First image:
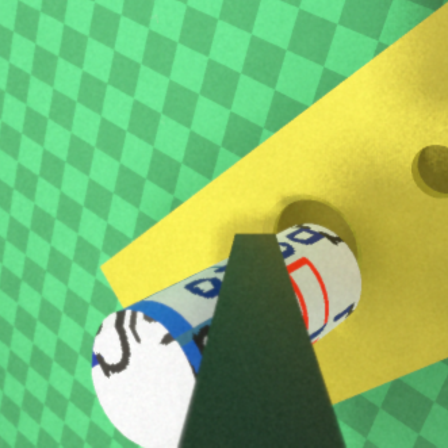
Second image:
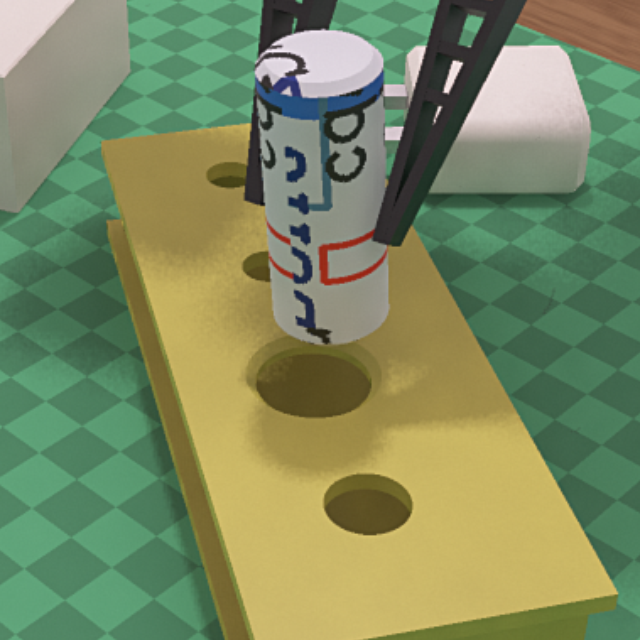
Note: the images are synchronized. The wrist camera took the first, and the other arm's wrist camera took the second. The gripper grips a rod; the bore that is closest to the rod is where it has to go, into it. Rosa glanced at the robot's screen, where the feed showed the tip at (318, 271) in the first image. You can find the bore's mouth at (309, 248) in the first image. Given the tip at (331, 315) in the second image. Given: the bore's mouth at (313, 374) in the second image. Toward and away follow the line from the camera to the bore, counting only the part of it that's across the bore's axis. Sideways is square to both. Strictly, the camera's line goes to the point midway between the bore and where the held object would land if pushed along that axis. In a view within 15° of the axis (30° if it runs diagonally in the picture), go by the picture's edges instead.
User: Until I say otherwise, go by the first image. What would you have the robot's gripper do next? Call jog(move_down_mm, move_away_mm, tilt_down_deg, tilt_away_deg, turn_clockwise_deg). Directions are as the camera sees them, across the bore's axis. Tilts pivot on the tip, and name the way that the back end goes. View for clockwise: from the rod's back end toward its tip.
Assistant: jog(-5.2, 4.9, 4, 1, 0)
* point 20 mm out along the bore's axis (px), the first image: (264, 281)
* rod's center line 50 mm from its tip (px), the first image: (158, 370)
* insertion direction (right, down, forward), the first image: [0.55, -0.18, 0.82]
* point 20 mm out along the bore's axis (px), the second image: (316, 289)
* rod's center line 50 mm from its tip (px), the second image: (319, 84)
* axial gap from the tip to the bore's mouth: 9.3 mm
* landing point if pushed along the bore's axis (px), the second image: (329, 353)
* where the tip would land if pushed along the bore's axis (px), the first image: (337, 256)
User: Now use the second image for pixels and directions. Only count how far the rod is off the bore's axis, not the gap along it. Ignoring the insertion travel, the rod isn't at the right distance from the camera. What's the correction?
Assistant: Bring it closer to the camera.
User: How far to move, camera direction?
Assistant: 6.4 mm toward the camera.
